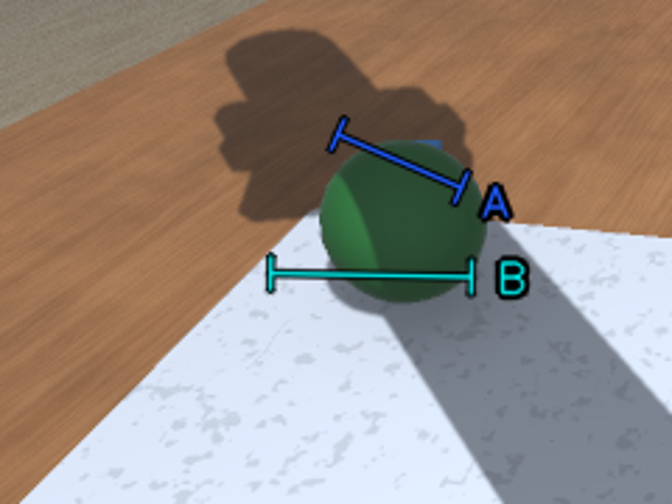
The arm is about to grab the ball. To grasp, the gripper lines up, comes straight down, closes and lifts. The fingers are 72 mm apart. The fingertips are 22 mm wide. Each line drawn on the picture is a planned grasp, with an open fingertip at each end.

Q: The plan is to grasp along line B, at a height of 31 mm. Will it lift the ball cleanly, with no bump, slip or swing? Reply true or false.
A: false
